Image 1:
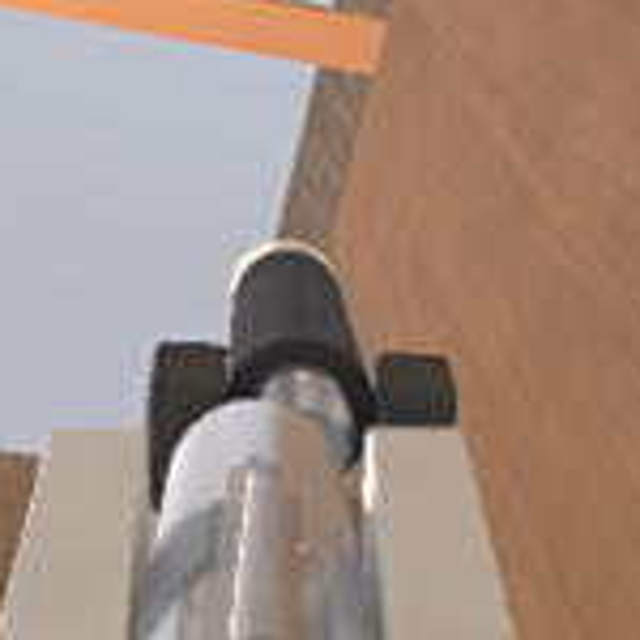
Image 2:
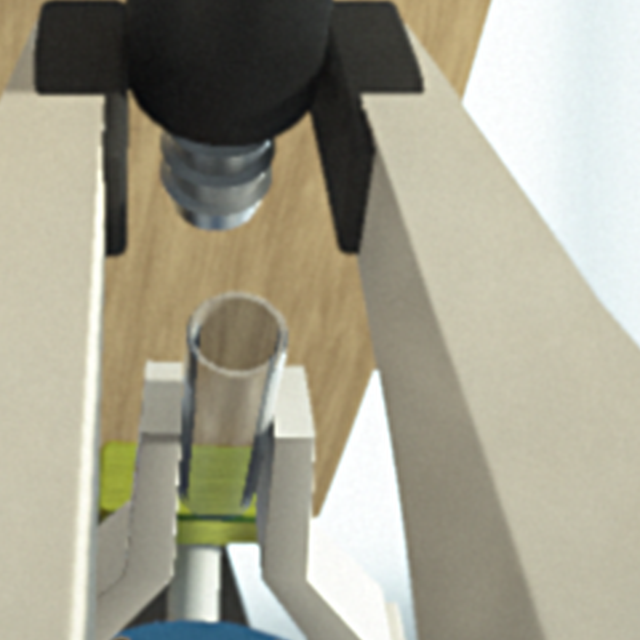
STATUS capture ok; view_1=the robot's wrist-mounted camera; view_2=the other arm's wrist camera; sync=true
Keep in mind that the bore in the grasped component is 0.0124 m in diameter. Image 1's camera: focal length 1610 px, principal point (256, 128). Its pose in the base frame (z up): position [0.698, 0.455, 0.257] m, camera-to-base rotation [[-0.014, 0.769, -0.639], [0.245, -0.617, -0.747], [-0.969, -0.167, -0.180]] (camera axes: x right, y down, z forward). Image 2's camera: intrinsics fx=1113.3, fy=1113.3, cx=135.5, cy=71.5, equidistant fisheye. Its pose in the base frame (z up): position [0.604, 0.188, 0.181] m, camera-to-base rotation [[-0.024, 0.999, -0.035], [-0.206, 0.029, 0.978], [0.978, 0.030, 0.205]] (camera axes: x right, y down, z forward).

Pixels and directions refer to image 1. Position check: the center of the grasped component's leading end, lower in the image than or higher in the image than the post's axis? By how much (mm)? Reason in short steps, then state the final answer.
Leading end at (255, 485), post at (304, 451)
Gap along the axis ≈ 40.4 mm
Pushed straight on, it lands at (255, 383)
Its miss has a component of 68.5 px toward the top of the picture
Scale that way ≈ 9.12 px/mm
Offset = 68.5 / 9.12 = 7.5 mm
Final answer: 7.5 mm higher
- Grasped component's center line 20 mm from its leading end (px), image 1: (255, 563)
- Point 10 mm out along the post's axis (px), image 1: (307, 476)
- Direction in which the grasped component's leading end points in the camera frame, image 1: [0.00, -0.05, 1.00]
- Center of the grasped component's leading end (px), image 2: (237, 333)
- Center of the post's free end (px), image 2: (214, 196)
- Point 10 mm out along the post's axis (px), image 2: (209, 250)
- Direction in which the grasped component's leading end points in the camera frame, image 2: [0.00, -0.70, -0.71]
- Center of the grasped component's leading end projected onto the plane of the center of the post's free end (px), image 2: (261, 145)
